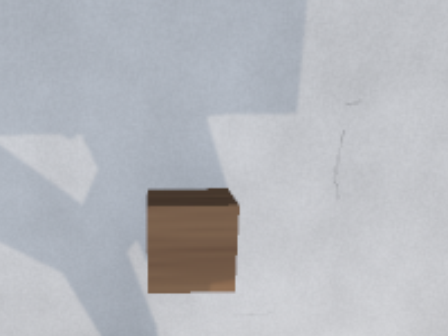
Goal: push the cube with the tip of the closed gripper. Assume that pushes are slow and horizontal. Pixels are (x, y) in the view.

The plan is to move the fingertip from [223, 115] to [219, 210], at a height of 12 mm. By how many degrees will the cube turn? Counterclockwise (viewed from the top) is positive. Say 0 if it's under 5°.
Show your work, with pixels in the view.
In the view, it goes mostly down.
The center of mass is at [189, 238].
The push's line passes right of the center of mass.
Pushing down, right of the center of mass, turns it clockwise.
Answer: -19
